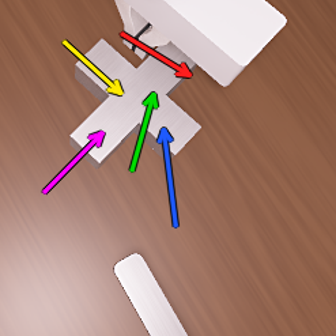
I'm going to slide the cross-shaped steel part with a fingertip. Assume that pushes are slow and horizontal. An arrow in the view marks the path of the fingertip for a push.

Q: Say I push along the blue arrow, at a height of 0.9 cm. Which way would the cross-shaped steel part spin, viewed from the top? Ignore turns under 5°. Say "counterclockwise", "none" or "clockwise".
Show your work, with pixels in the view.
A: The push goes from (175, 225) to (163, 130).
In the view, it goes mostly up.
The center of mass is at (135, 101).
The push's line passes right of the center of mass.
Pushing up, right of the center of mass, turns it counterclockwise.
Answer: counterclockwise
